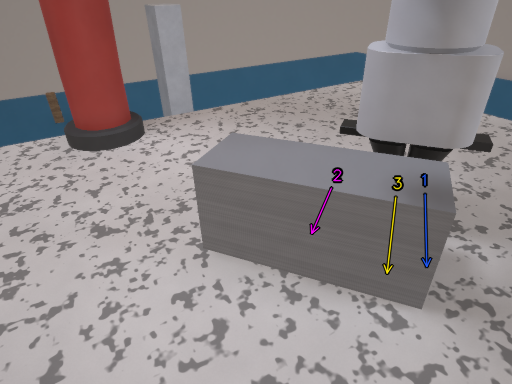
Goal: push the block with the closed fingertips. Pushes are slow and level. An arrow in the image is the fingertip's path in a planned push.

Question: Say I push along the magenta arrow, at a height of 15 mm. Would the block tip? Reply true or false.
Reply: false
